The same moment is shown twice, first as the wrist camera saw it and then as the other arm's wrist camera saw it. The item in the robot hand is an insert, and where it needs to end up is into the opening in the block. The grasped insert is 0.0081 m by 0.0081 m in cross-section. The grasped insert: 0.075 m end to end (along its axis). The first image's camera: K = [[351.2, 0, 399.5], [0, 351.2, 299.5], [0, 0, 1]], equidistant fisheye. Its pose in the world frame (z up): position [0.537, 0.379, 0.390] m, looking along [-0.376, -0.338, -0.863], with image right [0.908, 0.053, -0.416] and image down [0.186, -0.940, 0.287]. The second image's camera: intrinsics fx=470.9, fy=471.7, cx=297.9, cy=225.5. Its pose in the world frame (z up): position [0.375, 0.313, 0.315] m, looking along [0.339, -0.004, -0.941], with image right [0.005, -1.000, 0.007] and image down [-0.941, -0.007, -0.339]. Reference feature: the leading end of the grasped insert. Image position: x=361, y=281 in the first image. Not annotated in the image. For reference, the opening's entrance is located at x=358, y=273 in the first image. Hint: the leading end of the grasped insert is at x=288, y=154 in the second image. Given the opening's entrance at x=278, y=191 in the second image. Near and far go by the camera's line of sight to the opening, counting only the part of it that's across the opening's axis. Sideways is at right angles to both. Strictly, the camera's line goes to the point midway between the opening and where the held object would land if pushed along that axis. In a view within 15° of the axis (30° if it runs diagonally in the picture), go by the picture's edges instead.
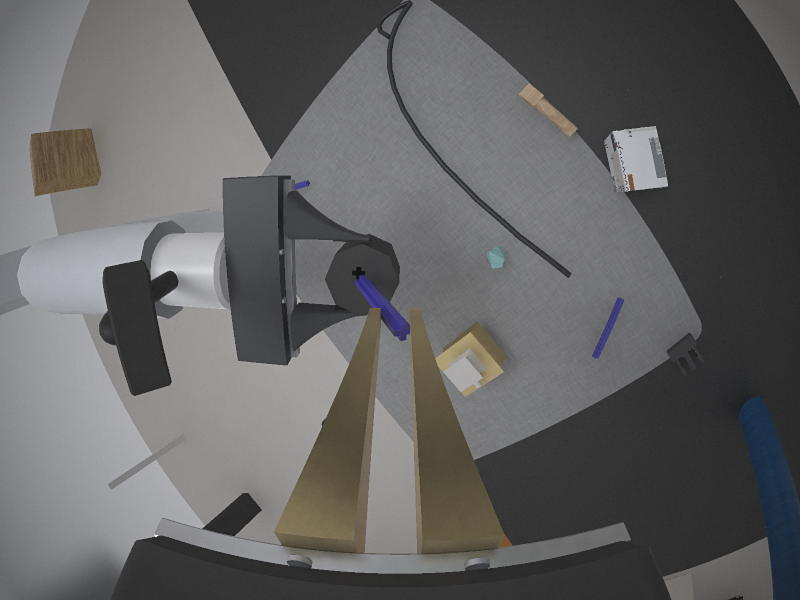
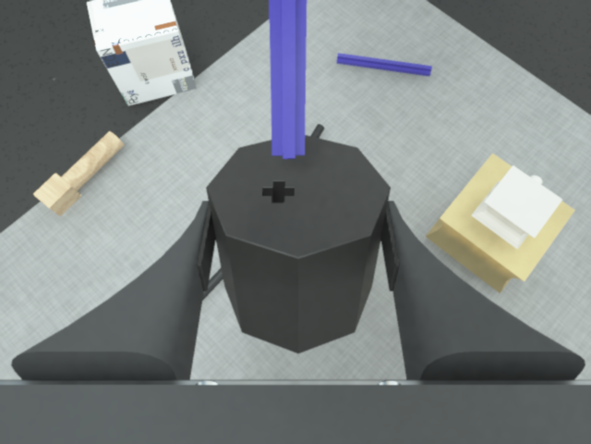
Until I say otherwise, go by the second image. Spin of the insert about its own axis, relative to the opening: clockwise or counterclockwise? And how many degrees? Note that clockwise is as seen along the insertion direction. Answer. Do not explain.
counterclockwise, 4 deg
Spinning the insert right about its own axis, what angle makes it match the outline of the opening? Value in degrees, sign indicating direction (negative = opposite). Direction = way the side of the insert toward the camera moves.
-4
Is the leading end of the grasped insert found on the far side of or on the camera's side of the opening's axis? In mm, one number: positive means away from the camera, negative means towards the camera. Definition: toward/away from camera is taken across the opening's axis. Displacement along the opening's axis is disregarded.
+3
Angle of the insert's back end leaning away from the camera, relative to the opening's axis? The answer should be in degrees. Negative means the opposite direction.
+20
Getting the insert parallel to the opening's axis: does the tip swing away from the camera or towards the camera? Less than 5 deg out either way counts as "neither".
away
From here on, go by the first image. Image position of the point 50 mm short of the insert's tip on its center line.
x=385, y=310
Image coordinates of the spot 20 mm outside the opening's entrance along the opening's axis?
x=354, y=281
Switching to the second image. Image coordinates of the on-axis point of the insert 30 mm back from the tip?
x=287, y=24
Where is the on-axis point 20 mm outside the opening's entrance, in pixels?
x=275, y=126
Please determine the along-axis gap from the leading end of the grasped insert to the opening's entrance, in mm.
10 mm
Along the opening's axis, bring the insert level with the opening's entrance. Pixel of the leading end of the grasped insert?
x=288, y=183
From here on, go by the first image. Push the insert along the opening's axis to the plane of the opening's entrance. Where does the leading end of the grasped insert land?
x=363, y=277
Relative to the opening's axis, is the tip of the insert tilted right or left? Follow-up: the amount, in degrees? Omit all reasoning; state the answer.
left, 19 deg
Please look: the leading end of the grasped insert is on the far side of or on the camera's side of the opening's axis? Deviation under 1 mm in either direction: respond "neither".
far side
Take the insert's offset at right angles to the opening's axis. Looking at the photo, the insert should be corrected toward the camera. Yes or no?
Yes
